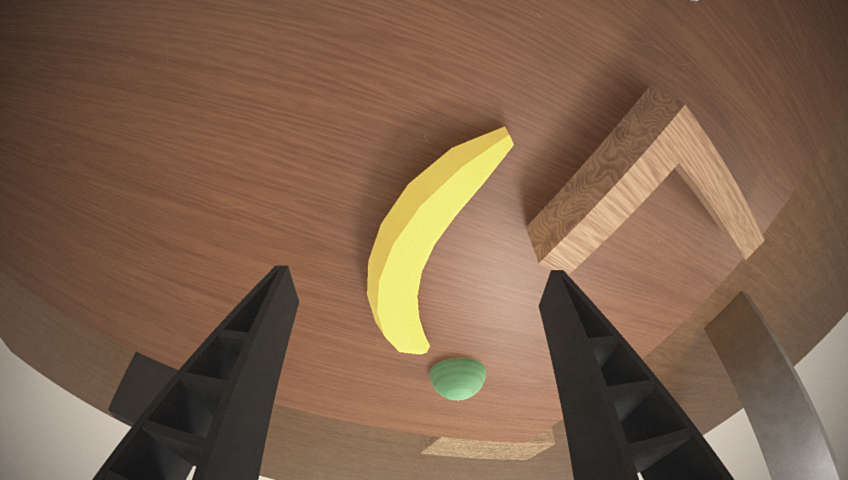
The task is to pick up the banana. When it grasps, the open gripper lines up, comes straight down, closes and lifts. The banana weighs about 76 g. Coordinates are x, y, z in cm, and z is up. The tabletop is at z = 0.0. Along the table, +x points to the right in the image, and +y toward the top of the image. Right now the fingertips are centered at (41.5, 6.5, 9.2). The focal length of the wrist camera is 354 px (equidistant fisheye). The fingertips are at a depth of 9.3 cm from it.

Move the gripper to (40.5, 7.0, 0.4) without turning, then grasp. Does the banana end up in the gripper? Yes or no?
No
